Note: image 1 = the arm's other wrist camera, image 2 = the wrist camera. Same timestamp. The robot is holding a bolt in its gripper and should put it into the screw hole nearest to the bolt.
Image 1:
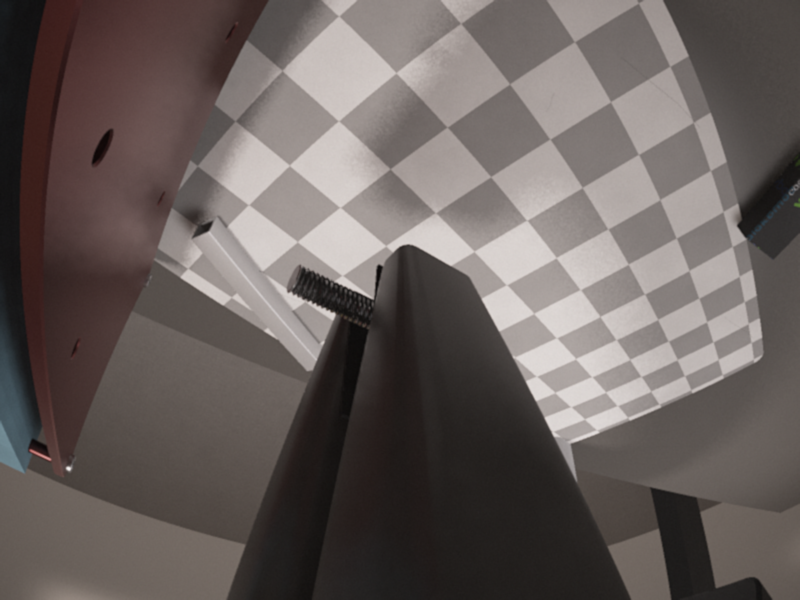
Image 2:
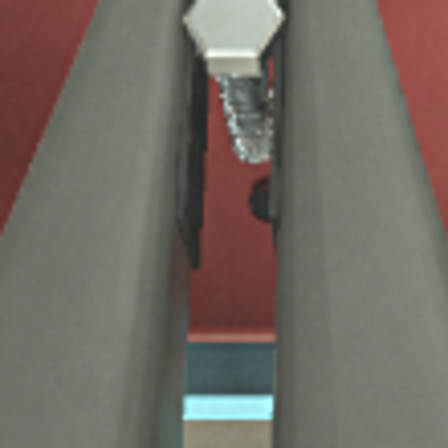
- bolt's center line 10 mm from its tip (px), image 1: [361, 310]
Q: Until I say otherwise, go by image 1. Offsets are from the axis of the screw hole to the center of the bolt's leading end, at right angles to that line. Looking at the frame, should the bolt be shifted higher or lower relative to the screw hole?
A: Higher
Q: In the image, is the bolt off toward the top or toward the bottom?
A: Bottom
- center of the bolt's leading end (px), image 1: [292, 278]
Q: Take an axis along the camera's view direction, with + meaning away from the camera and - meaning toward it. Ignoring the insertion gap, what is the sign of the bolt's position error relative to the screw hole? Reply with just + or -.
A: -
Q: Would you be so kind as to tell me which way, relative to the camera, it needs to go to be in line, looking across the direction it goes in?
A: Away from the camera
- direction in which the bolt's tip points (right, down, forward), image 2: [0.00, 0.50, 0.87]
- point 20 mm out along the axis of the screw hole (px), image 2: [260, 122]
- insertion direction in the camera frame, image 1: [-0.81, -0.40, -0.42]
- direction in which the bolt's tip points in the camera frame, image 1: [-0.82, -0.40, -0.42]
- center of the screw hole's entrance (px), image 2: [272, 197]
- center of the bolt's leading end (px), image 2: [254, 141]
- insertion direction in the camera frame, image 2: [0.00, 0.50, 0.87]
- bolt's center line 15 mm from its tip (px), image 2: [242, 67]
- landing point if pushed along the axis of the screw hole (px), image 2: [273, 251]
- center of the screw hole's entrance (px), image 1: [102, 148]
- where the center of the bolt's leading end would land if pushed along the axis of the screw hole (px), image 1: [79, 174]
